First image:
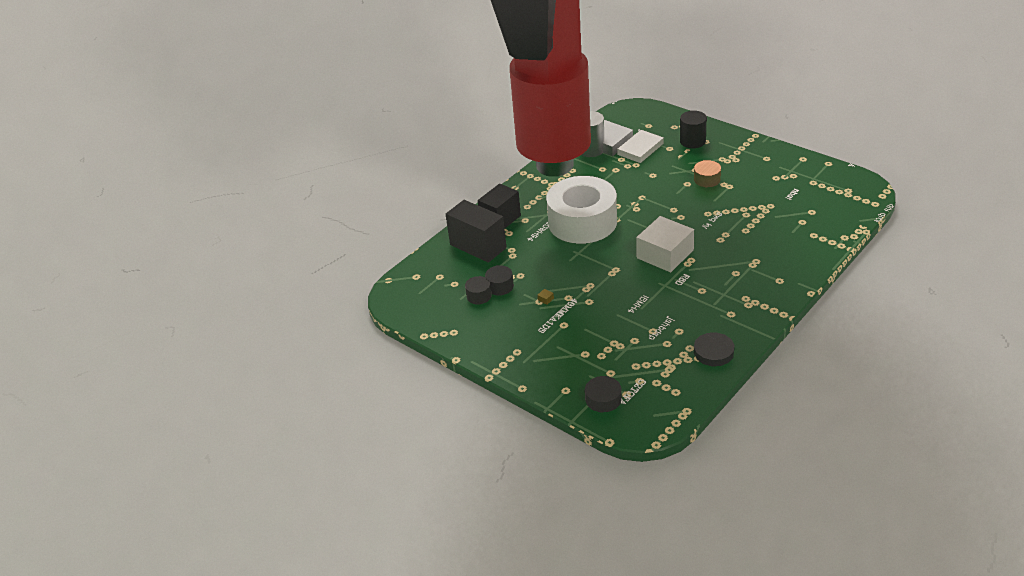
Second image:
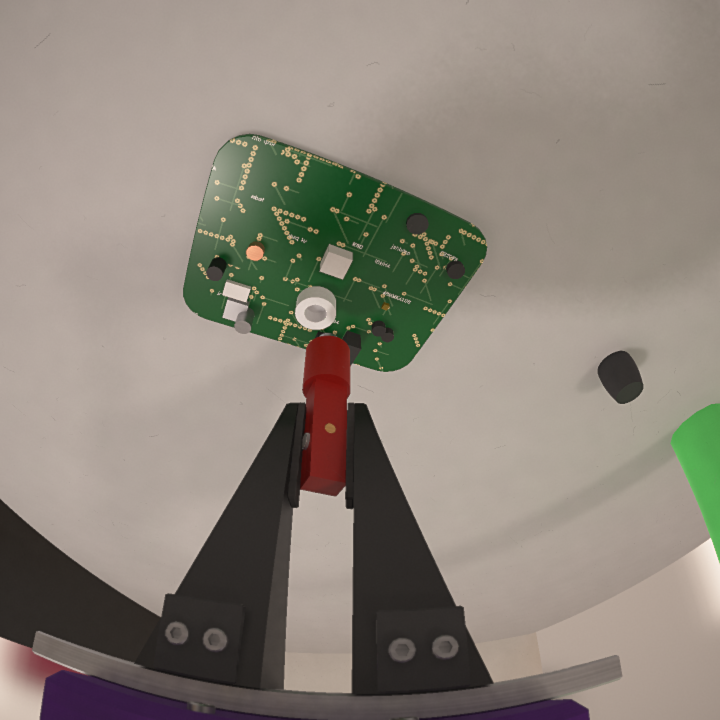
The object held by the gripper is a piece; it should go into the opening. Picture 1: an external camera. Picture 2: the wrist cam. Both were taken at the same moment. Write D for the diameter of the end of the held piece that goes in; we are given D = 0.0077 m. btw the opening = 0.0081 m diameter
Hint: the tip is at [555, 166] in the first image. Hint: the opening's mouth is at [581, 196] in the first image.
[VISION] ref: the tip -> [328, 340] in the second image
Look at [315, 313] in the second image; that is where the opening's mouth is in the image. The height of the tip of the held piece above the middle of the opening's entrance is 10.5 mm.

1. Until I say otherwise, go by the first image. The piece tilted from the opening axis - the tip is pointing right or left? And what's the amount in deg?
0 degrees
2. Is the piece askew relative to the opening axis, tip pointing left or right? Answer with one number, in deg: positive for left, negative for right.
0
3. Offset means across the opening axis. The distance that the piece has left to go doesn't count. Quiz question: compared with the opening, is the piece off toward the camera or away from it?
Toward it
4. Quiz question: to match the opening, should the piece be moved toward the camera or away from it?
Away from it
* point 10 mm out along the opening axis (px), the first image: [579, 157]
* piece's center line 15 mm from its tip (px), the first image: [551, 103]
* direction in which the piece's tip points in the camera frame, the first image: [0.08, 0.76, 0.65]
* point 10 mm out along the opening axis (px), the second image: [314, 331]
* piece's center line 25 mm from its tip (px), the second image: [326, 394]
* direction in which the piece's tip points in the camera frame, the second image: [-0.03, -0.69, 0.72]
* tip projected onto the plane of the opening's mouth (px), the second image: [329, 322]
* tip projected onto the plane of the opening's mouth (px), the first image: [558, 207]
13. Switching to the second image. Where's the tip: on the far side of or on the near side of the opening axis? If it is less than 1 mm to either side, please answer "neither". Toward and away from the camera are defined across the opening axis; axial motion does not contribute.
far side
